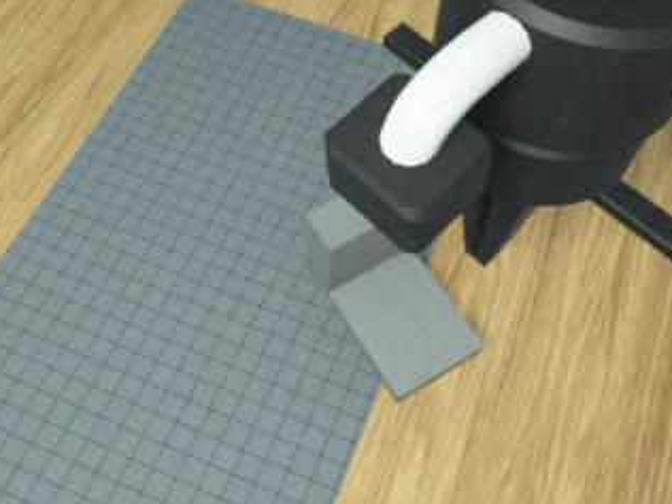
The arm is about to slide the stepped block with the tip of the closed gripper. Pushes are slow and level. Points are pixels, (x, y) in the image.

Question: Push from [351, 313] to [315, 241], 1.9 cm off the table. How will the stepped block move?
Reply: It slides, and turns clockwise by about 45° (seen from above).
